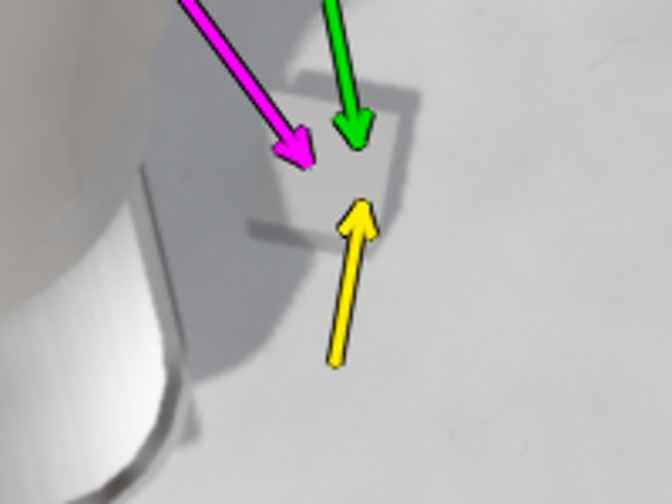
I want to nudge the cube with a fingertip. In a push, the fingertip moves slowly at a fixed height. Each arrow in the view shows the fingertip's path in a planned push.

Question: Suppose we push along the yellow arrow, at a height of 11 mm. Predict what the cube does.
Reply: It slides, and turns counterclockwise by about 25° (seen from above).

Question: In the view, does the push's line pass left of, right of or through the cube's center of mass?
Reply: Right of it

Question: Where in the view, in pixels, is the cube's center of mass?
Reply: (322, 178)

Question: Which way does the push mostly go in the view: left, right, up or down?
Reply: up
